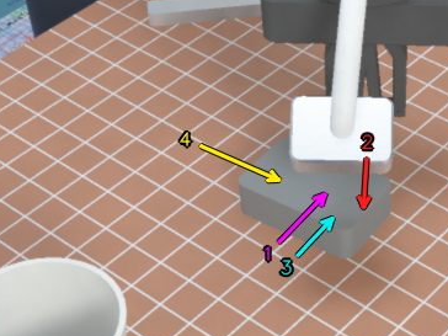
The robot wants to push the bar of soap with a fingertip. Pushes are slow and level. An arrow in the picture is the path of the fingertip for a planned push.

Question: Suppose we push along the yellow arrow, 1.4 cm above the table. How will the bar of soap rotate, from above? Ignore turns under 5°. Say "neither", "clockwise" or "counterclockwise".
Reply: neither
